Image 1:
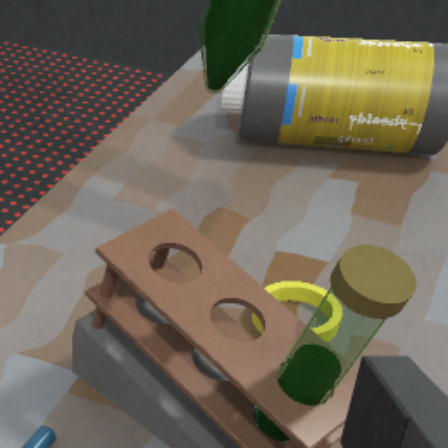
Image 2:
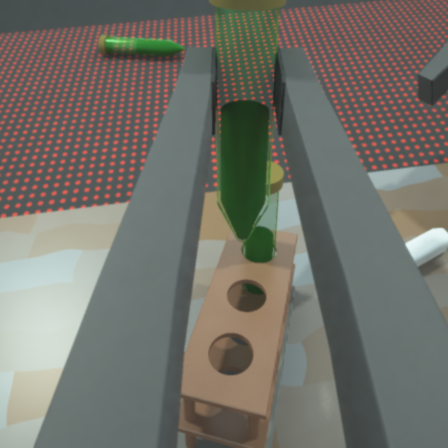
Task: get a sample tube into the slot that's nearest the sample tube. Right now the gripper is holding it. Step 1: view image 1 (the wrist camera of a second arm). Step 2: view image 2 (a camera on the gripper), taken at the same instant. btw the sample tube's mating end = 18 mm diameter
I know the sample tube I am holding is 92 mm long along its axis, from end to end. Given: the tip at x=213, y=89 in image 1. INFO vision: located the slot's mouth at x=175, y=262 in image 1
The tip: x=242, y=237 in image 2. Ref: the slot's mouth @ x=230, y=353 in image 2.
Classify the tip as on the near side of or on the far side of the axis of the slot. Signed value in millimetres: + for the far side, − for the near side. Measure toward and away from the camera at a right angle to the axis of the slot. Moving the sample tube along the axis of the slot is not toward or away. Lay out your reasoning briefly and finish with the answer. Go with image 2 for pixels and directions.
Image 2: tip at x=242, y=237, slot at x=230, y=353
Image 1: tip at x=213, y=89, slot at x=175, y=262
Let g be the gap along the axis, d the offset away from image 2's camera, and s the offset to the right in image 2
s ≈ 3.6 mm
In image 2 it looks 35.6 mm out along the axis: 0.59 g + 0.81 d - 0.01 s = 35.6
In image 1 it looks 48.8 mm out along the axis: 0.73 g - 0.22 d - 0.65 s = 48.8
Solving: g = 68.3 mm, d = -5.8 mm
Answer: -5.8
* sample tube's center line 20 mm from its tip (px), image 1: x=235, y=22
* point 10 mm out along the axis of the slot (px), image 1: x=182, y=242
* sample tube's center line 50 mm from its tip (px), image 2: x=244, y=112
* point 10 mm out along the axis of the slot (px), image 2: x=231, y=336
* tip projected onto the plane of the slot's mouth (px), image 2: x=239, y=366
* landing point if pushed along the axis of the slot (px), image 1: x=156, y=259
